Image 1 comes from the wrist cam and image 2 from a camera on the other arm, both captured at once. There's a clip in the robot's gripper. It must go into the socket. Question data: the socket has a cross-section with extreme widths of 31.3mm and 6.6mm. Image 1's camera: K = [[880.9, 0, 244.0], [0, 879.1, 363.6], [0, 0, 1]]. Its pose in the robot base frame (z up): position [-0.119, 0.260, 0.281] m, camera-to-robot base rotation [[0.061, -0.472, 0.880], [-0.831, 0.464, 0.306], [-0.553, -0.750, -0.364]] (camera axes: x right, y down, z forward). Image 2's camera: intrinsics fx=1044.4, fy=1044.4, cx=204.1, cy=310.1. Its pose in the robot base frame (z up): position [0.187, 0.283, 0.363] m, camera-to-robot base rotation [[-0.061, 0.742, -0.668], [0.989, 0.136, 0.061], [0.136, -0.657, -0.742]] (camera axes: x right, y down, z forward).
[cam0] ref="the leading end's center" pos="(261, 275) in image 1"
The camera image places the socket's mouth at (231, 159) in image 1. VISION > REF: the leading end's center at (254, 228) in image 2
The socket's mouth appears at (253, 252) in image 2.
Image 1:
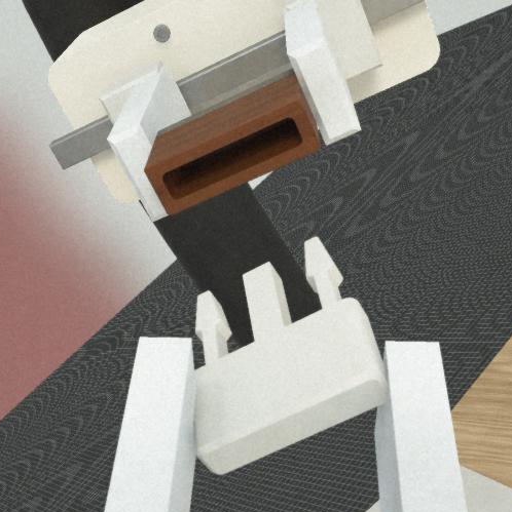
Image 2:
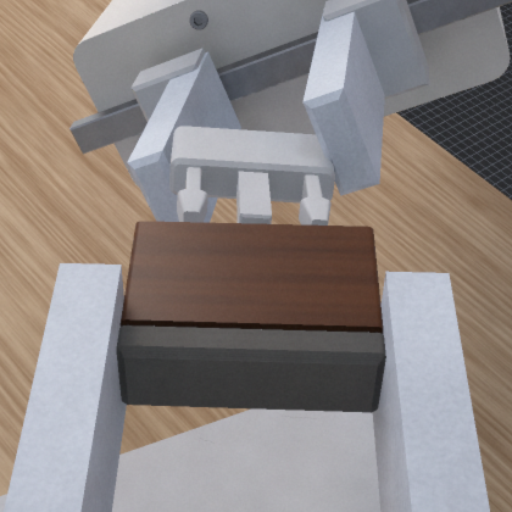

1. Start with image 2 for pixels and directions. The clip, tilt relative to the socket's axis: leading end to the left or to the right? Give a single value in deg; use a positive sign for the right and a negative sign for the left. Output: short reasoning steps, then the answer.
Leading end at (254, 228)
30 mm back along its center line: (251, 166)
If it were straight, that would be at (257, 136)
The difference has a component of 5.5 px to the left
At about 4.75 px/mm, that's 5.5 / 4.75 = 1.2 mm
Its tail end leans asin(1.2 / 30) = 2° that way, so its leading end points to the right
Answer: +2
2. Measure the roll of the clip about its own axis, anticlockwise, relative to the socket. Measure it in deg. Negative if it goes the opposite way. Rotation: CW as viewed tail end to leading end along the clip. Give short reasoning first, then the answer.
Across its leading end, its midline runs from (183, 223) to (326, 233)
Matched to the socket, that would run from (182, 228) to (326, 228)
So it's rolled about 4° anticlockwise
Answer: +4
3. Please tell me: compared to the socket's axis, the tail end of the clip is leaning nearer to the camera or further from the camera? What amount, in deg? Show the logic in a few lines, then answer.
Leading end at (254, 228)
30 mm back along its center line: (251, 166)
If it were straight, that would be at (257, 136)
The difference has a component of 28.0 px further from the camera
At about 3.91 px/mm, that's 28.0 / 3.91 = 7.2 mm
Its tail end leans asin(7.2 / 30) = 14° that way, so its leading end points nearer to the camera
Answer: Further, 14°
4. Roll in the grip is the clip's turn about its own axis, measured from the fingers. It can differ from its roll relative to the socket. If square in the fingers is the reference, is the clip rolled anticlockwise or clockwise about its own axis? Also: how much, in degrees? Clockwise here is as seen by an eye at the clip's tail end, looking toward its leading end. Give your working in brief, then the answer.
Across its leading end, its midline runs from (183, 223) to (326, 233)
Square in the fingers, that would run from (189, 253) to (322, 202)
So it's rolled about 27° anticlockwise
Answer: Anticlockwise, 27°
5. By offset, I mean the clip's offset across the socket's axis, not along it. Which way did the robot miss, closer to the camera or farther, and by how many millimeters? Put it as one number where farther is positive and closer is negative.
+16.6 mm
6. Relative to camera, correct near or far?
Near
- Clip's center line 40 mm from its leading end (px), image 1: (292, 421)
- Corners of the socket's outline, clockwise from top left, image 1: (159, 175), (292, 115), (304, 143), (173, 201)
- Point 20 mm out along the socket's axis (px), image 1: (227, 192)
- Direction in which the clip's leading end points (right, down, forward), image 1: [-0.11, -0.68, 0.73]
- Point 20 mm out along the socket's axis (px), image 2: (255, 176)
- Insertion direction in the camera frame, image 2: [-0.05, 0.70, -0.72]
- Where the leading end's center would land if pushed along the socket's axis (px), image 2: (252, 325)
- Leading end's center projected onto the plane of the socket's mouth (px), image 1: (262, 225)
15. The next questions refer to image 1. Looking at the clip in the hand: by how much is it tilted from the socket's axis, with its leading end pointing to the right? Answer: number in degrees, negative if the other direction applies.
-8
